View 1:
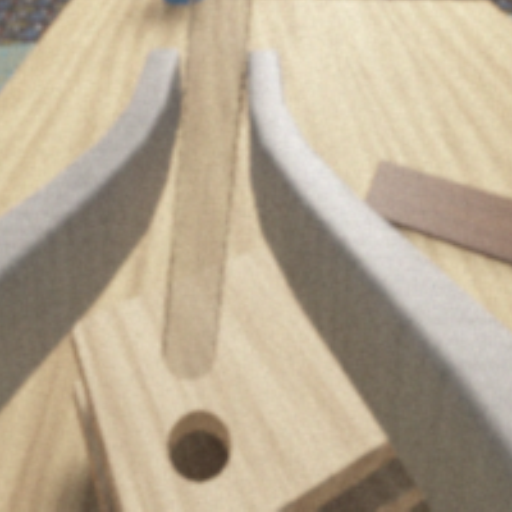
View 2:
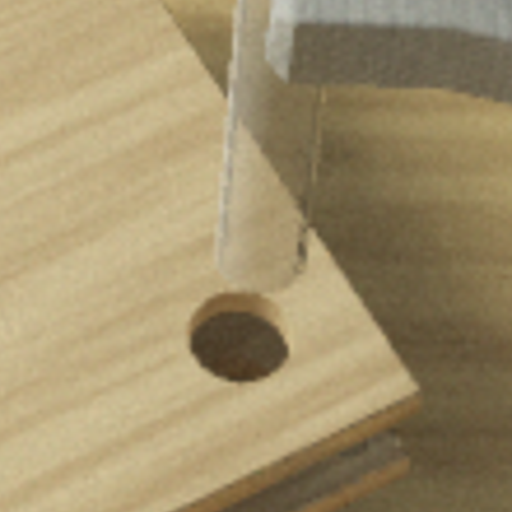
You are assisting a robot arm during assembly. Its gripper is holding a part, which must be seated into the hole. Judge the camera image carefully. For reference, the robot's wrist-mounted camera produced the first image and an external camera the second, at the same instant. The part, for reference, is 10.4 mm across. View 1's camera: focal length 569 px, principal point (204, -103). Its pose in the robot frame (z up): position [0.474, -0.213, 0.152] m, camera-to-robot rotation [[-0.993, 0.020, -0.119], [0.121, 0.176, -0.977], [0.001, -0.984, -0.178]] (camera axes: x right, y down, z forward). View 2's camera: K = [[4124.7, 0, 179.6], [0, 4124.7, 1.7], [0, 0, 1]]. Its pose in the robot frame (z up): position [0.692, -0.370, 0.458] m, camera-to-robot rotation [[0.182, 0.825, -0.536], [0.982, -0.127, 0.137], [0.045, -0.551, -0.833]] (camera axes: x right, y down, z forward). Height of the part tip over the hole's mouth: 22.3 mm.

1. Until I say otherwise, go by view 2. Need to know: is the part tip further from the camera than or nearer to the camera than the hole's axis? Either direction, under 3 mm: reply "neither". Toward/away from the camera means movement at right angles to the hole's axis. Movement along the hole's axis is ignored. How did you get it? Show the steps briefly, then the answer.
View 2: leading end at (260, 256), hole at (240, 336)
View 1: leading end at (188, 351), hole at (199, 444)
Let g be the gap along the axis, d the offset away from view 2's camera, and s the offset to the right in view 2
s ≈ 1.3 mm
In view 2 it looks 9.3 mm out along the axis: 0.49 g + 0.87 d = 9.3
In view 1 it looks 12.3 mm out along the axis: 0.59 g - 0.15 d - 0.8 s = 12.3
Solving: g = 22.2 mm, d = -1.8 mm
So: neither

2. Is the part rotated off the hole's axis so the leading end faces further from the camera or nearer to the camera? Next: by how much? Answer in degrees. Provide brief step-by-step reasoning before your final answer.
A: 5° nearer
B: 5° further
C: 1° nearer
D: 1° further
If it were straight, the part would be seen about 30° from end-on
It's seen about 35° from end-on
Its rear end leans 35 - 30 = 5° further from the camera, so its leading end points nearer to the camera
So: A
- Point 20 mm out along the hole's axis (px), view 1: (199, 356)
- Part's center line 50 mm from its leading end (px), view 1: (212, 100)
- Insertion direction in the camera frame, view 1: [0.00, 0.98, 0.18]
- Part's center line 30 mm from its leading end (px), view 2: (276, 97)
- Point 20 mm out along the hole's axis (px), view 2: (250, 251)
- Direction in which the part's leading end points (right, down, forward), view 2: [-0.04, 0.62, 0.78]
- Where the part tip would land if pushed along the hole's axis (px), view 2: (249, 350)
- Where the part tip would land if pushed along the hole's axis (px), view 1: (189, 450)

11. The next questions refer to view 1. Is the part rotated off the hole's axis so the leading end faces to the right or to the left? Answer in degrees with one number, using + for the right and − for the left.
-5

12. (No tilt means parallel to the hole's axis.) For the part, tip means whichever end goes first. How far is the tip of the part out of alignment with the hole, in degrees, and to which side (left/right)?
5 degrees, left
